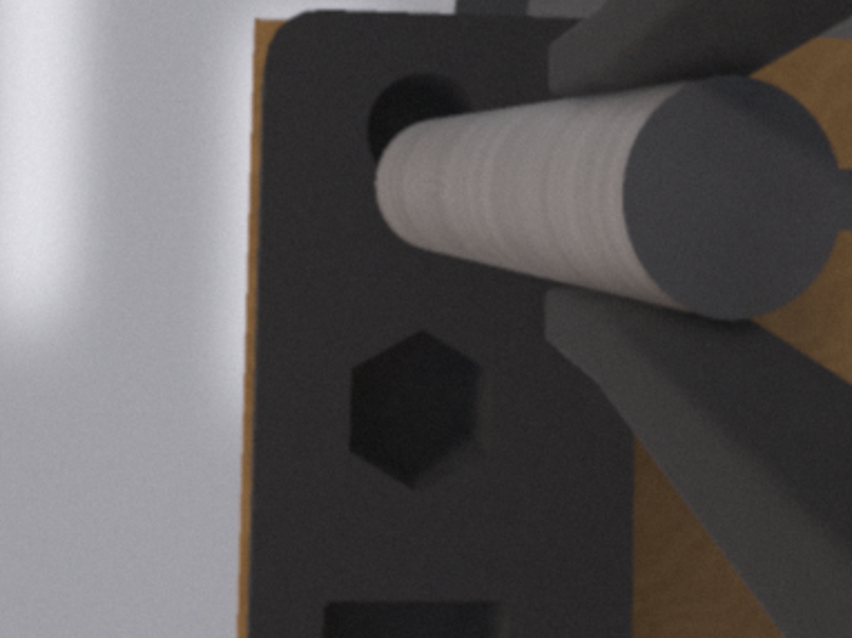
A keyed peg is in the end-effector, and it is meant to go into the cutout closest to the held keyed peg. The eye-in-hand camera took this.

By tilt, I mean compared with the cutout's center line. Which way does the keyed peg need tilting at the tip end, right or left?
Right

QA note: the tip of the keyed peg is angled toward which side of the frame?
Left

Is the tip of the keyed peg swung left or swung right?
It's swung left.

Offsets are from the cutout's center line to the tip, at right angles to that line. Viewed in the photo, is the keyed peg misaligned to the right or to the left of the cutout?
Left

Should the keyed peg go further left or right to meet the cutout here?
right

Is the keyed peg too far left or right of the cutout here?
left

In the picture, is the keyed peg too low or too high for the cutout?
It's too low in the picture.
